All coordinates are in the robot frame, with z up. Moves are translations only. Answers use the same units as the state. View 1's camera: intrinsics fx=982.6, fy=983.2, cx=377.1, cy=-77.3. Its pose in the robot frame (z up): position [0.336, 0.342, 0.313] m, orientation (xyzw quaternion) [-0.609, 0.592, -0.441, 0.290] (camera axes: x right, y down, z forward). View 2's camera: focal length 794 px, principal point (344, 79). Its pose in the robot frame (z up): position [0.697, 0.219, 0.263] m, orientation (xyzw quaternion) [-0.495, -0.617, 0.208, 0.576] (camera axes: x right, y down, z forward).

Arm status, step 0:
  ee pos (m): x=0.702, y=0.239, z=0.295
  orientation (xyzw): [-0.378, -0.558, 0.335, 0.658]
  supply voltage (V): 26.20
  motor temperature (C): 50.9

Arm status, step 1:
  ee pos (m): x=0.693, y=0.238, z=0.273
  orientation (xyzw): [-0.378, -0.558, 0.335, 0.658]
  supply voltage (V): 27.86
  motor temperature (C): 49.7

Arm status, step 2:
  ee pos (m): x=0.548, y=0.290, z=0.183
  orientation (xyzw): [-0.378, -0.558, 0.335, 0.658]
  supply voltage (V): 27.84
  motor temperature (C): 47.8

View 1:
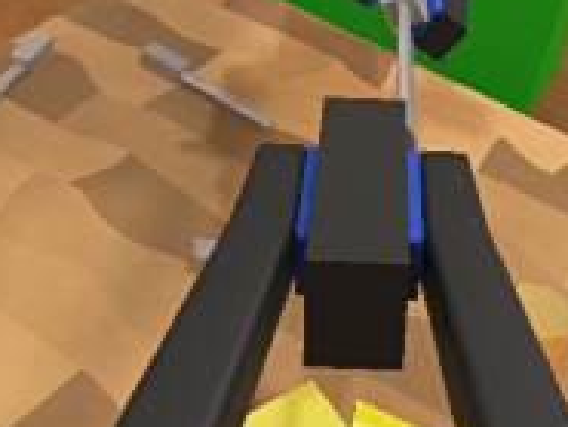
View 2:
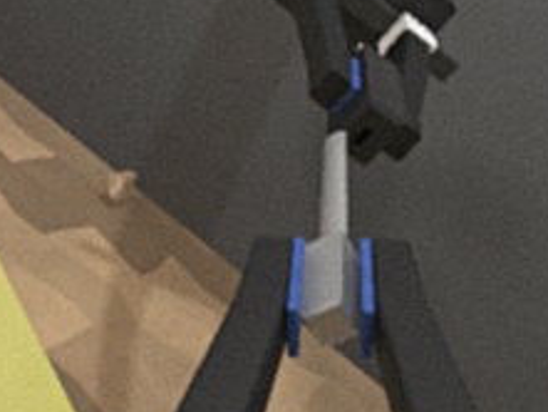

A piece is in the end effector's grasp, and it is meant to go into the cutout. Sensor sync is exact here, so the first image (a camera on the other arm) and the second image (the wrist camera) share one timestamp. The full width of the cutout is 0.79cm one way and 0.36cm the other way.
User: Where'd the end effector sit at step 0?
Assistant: x=0.702, y=0.239, z=0.295
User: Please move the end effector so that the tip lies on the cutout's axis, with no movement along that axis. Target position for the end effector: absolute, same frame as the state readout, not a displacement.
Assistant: x=0.549, y=0.299, z=0.184
